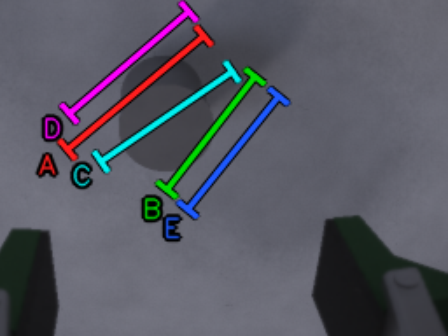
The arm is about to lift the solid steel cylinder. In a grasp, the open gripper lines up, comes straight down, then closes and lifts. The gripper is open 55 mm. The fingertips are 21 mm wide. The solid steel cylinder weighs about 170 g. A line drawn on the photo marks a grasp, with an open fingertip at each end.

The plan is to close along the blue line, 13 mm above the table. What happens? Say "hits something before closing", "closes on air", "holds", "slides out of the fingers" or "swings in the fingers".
closes on air
